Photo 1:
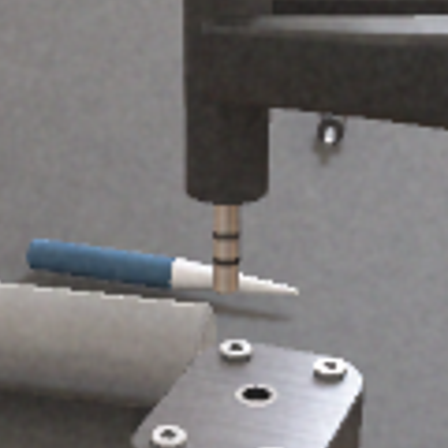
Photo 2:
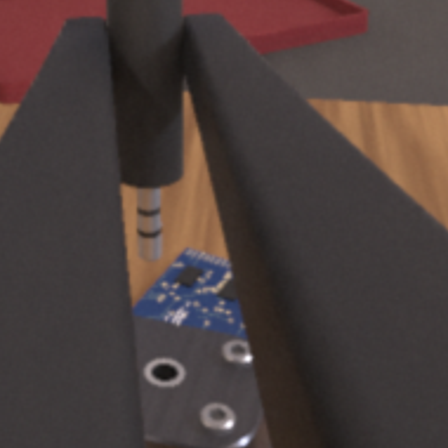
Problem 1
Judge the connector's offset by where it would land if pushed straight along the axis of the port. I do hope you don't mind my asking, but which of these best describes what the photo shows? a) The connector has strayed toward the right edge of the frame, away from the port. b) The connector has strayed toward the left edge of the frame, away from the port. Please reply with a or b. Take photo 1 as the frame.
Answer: b
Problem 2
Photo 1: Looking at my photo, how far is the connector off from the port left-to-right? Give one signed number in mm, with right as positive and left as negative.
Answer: -4.6 mm
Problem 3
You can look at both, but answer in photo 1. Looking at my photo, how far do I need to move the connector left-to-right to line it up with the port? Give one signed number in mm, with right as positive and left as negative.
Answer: +4.6 mm
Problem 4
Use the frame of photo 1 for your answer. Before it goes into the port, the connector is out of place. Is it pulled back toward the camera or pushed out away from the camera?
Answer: Pulled back
